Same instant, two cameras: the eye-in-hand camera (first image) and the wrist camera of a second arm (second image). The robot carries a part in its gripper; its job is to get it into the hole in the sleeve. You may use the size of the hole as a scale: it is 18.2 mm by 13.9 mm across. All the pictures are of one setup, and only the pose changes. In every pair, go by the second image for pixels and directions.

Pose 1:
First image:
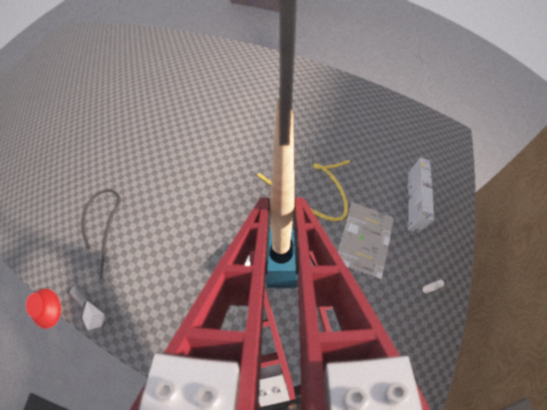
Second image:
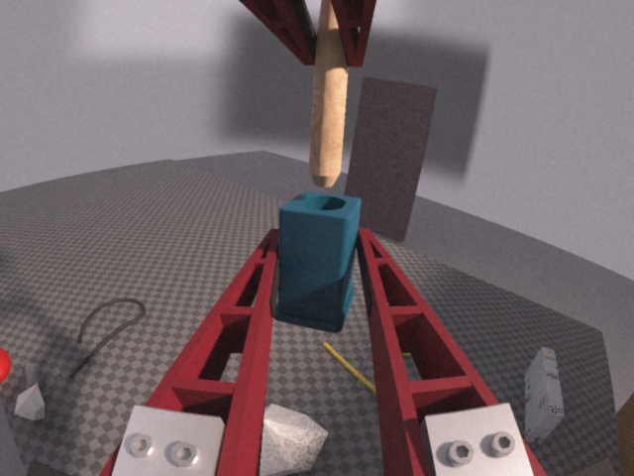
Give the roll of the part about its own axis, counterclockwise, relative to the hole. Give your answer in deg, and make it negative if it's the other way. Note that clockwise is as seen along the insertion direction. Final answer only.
0
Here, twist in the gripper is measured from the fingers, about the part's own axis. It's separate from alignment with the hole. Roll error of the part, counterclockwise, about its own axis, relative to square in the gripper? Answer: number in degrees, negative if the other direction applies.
0
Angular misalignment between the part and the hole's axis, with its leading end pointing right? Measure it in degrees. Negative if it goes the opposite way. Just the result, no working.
0
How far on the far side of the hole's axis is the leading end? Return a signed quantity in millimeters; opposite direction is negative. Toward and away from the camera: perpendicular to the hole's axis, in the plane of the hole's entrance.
0.5
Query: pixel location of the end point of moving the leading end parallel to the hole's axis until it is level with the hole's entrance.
(322,202)

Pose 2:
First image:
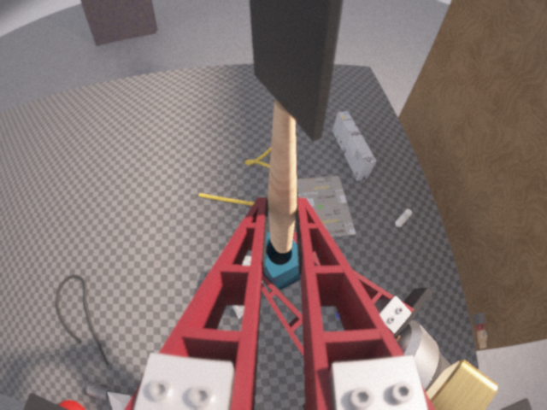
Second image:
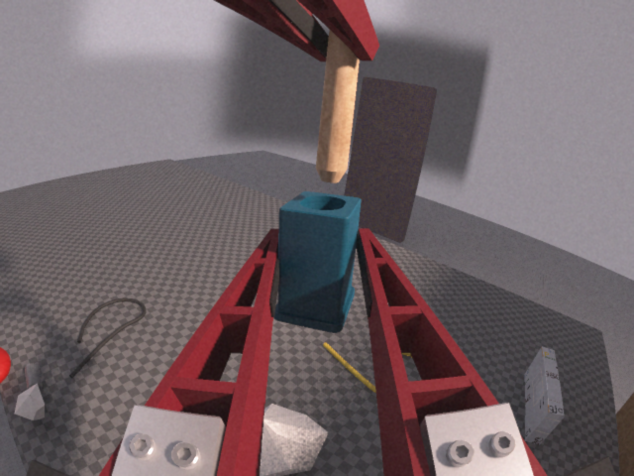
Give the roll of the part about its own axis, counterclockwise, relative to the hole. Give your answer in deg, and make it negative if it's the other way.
1
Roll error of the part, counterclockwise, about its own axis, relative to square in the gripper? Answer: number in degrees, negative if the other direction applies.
30
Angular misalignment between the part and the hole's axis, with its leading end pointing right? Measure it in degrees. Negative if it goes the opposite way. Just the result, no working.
-2
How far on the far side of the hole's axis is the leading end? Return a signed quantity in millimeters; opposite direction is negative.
-0.3
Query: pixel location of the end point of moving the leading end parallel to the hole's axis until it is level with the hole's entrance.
(328,203)

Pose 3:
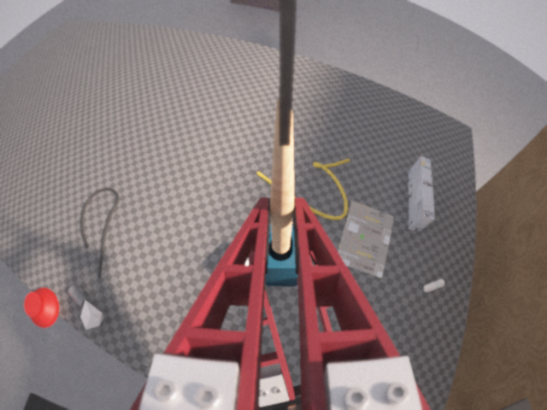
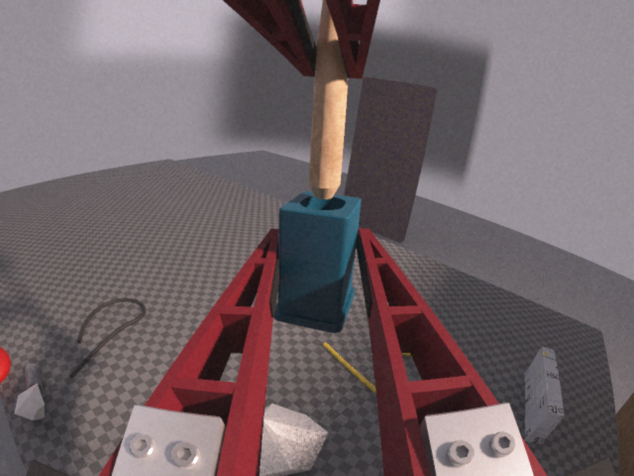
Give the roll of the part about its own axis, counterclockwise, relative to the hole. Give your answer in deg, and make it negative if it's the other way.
0
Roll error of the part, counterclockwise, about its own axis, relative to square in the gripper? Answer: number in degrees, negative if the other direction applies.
0
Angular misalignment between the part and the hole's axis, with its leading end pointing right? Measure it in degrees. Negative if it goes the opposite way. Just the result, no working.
0
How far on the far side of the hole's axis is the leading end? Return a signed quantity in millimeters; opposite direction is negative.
0.0
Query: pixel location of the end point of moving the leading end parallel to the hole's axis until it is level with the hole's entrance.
(323,202)

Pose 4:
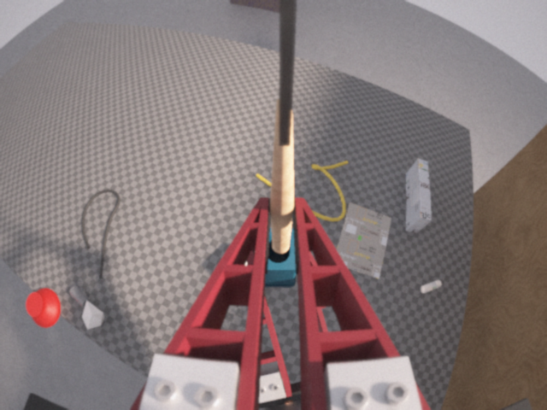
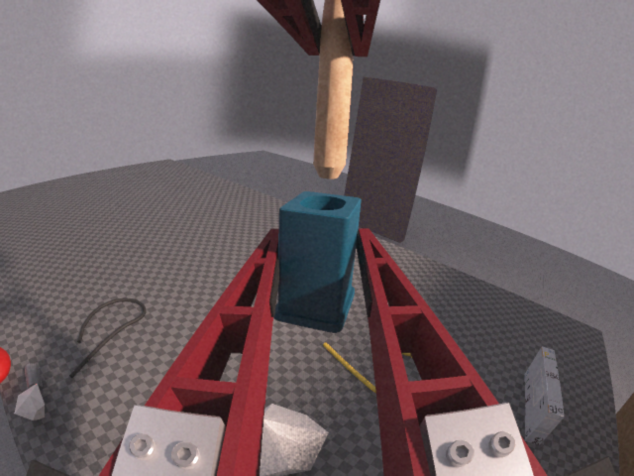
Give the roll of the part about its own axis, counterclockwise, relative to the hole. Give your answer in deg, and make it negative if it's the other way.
0
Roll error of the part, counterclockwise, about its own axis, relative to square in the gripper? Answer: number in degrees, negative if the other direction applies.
0
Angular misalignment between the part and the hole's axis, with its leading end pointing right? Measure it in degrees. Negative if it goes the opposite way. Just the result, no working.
0
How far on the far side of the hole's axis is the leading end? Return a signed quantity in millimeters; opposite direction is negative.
-1.3
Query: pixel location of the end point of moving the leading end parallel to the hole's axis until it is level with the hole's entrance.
(326,203)
